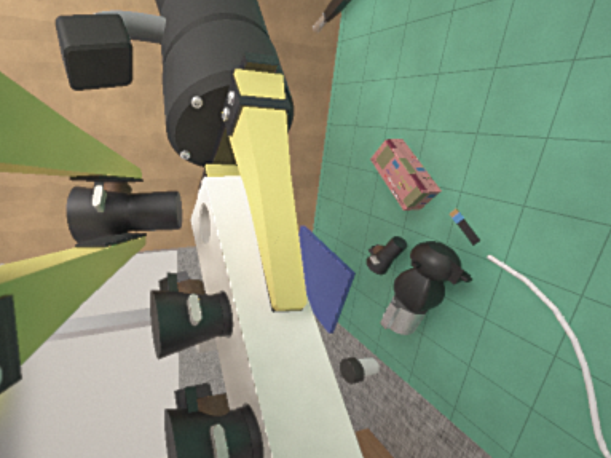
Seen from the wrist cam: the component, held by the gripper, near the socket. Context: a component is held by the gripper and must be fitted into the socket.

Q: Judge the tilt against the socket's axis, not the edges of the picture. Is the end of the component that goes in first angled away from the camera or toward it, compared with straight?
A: toward
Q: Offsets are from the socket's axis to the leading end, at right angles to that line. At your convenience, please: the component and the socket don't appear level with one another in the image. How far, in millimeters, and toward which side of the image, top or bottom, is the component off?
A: Toward the top, 6 mm
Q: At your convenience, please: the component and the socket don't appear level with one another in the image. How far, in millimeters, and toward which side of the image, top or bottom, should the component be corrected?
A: Toward the bottom, 6 mm
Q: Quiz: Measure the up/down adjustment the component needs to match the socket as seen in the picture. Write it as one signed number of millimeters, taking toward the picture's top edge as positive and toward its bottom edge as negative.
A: -6 mm
